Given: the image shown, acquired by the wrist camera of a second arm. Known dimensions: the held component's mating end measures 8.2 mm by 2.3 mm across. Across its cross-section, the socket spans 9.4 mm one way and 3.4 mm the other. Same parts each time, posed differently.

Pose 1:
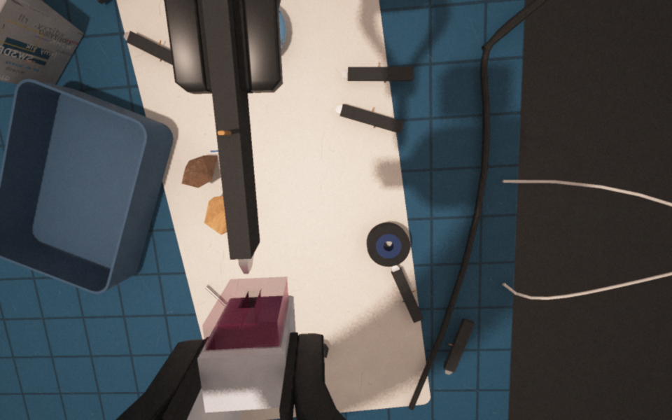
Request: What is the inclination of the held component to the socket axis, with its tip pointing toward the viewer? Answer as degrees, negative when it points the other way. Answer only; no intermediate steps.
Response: 0

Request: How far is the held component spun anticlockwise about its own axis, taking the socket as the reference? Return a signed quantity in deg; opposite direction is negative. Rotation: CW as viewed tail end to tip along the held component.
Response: 0

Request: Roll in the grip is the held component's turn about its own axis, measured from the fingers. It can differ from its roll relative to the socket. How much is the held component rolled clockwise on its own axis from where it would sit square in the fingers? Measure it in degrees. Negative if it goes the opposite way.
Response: 0

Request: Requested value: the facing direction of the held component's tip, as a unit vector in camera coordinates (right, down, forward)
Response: [0.02, 0.97, 0.23]

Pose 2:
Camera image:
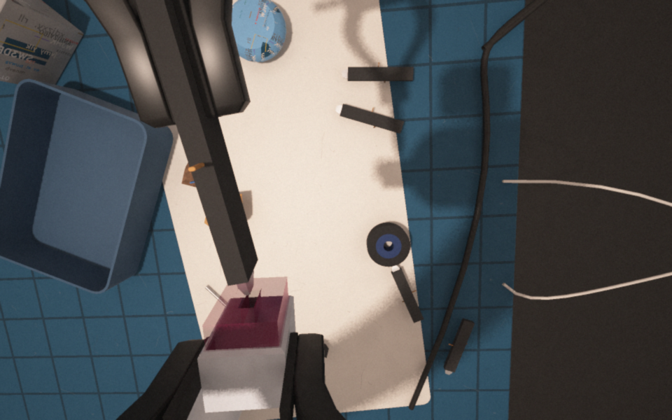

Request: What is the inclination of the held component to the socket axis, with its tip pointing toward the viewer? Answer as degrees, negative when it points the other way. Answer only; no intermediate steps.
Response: -2

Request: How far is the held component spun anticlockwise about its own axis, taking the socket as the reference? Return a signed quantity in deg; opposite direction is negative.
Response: -1

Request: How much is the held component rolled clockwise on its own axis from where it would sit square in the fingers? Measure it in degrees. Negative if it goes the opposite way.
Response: 0

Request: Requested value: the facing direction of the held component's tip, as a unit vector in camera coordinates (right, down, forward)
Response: [0.17, 0.94, 0.30]

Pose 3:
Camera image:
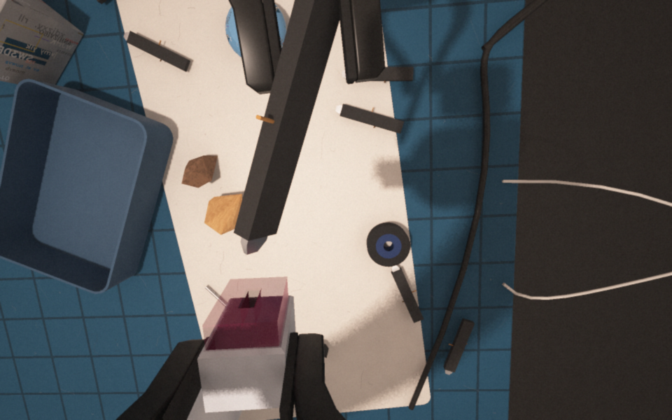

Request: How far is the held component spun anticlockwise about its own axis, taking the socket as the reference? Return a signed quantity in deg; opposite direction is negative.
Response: -30

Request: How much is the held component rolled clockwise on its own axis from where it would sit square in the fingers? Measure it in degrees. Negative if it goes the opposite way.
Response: 30

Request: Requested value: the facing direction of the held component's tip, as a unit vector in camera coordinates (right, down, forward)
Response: [-0.31, 0.93, 0.21]

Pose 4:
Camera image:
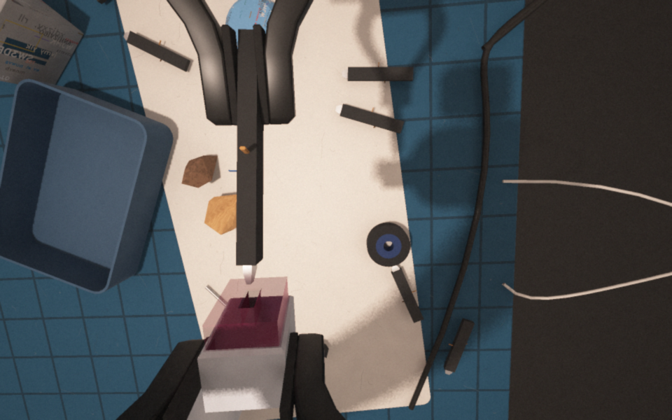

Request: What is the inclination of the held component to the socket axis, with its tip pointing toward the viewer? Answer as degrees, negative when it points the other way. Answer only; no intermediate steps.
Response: 14

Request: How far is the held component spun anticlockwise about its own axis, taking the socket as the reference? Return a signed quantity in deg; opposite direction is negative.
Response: 1

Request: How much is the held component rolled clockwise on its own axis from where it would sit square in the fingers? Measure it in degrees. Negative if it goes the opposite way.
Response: -3

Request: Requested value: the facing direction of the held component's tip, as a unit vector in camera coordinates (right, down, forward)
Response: [0.00, 1.00, -0.04]

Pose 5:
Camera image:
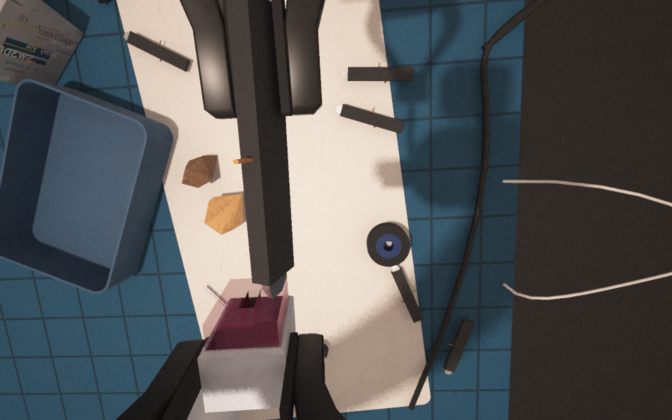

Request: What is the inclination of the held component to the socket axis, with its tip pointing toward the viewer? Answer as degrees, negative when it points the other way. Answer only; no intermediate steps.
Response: 0

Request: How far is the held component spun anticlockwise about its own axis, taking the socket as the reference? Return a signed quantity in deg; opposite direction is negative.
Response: -25

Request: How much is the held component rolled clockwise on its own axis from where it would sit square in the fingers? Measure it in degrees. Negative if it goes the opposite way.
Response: 23

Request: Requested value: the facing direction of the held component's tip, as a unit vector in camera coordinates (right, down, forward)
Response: [0.02, 0.97, 0.23]

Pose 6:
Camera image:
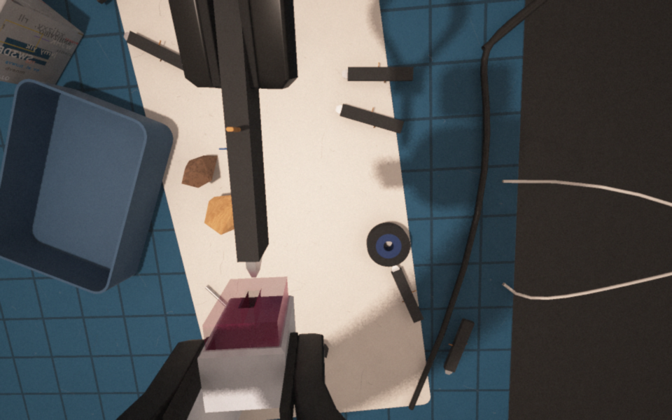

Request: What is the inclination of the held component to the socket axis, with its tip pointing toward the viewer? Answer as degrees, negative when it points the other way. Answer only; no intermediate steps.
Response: 0

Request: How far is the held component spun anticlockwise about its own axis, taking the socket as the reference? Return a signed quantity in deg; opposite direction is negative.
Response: -2

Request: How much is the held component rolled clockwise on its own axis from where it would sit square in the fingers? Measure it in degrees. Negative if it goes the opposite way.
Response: -16

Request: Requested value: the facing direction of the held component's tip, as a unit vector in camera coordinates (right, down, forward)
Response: [0.01, 0.97, 0.23]

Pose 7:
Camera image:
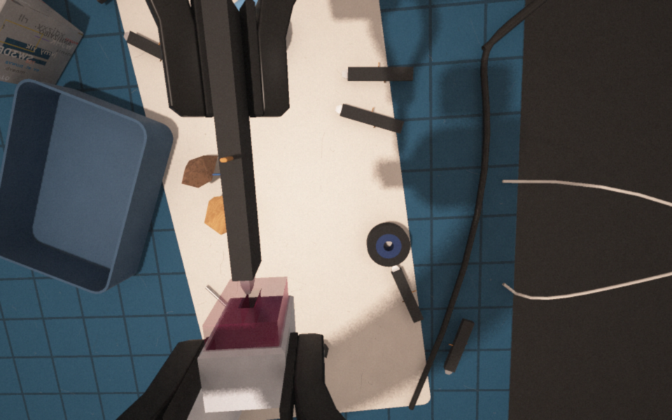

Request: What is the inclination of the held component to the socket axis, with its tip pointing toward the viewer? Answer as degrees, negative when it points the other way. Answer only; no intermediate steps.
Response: 0

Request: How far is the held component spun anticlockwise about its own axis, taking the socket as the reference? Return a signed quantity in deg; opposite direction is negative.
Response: 0

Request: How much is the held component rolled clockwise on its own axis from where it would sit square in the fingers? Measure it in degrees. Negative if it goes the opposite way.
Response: 26

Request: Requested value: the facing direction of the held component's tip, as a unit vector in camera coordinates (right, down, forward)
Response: [0.03, 0.97, 0.23]

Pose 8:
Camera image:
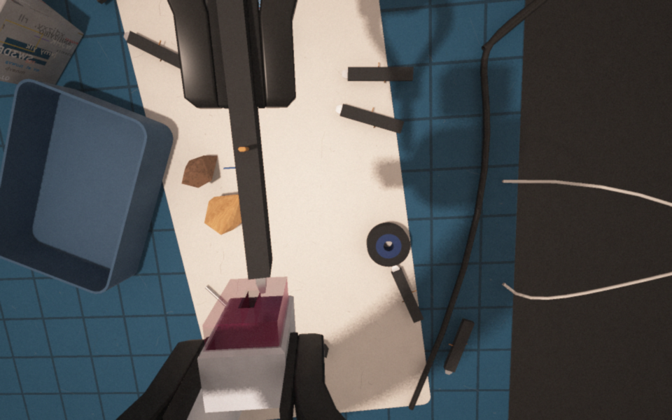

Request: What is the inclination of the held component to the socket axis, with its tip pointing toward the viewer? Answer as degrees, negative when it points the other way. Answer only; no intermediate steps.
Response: 2

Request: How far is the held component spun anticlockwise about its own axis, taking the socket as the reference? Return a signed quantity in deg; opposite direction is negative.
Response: 6

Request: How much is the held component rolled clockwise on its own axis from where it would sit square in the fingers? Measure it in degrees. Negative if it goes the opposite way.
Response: 0

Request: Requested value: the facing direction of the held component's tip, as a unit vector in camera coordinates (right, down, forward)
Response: [0.05, 0.98, 0.19]
